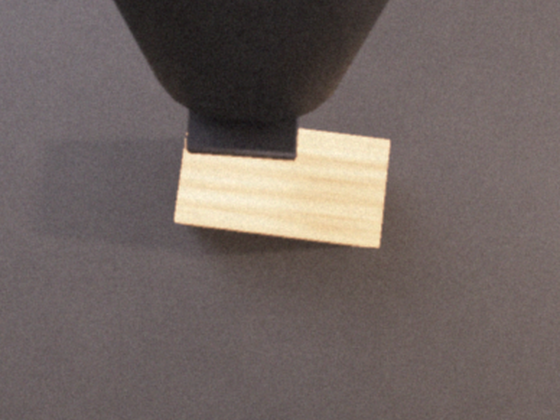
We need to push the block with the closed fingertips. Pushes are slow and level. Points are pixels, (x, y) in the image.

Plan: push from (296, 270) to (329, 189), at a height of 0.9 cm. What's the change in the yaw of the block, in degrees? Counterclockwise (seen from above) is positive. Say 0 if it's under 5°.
44

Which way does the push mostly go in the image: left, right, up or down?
up
